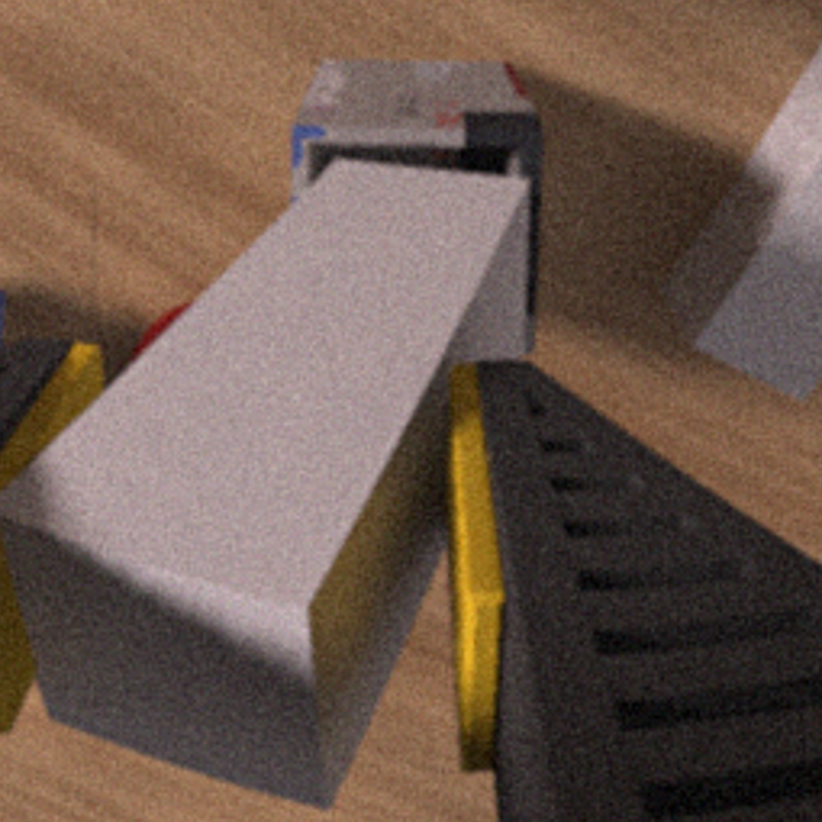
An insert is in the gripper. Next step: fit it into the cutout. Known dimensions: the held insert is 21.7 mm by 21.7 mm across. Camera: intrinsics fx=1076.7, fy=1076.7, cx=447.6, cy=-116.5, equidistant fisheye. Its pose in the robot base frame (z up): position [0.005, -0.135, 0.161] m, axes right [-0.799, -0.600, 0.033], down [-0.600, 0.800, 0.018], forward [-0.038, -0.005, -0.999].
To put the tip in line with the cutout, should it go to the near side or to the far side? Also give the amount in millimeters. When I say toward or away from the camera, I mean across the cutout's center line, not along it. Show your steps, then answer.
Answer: Tip at (431, 257), cutout at (416, 246)
Gap along the axis ≈ 4.4 mm
Pushed straight in, it lands at (430, 244)
Its miss has a component of 1.4 px to the near side
Scale that way ≈ 7.97 px/mm
Offset = 1.4 / 7.97 = 0.2 mm
Answer: 0.2 mm to the far side
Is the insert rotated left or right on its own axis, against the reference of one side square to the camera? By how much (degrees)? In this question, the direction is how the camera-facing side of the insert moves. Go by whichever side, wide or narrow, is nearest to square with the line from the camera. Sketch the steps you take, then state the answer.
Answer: Across its tip, its midline runs from (339, 245) to (526, 268)
Square to the camera, that would run from (348, 207) to (514, 306)
So it's rolled about 27° left
Answer: 27° left
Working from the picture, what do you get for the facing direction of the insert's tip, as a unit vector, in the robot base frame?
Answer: [-0.16, -0.26, -0.95]
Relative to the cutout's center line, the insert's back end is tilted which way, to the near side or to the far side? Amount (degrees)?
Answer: 6° to the far side
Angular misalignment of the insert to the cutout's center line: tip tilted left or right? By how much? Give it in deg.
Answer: 17° right
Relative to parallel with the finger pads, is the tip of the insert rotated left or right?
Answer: right
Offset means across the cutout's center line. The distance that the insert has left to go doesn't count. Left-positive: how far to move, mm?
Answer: 1.6 mm
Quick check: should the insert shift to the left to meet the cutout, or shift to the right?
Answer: It should shift to the left.
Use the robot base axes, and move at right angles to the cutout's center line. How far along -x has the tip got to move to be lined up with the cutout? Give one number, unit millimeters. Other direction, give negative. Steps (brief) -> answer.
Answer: Move right ≈ -1.6 mm, along [-0.78, -0.62, 0.00]
Move to the far side ≈ 0.2 mm, along [-0.62, 0.78, 0.00]
x: -1.6 × -0.78 + 0.2 × -0.62 = 1.1 mm
Answer: -1.1
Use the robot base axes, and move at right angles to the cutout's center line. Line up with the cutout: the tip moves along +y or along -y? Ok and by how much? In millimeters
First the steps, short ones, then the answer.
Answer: Move right ≈ -1.6 mm, along [-0.78, -0.62, 0.00]
Move to the far side ≈ 0.2 mm, along [-0.62, 0.78, 0.00]
y: -1.6 × -0.62 + 0.2 × 0.78 = 1.1 mm
Answer: 1.1 mm +y
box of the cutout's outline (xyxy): [314, 147, 520, 336]
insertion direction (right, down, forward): [-0.03, -0.02, 1.00]
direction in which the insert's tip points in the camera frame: [0.25, -0.13, 0.96]
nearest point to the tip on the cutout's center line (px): (416, 259)
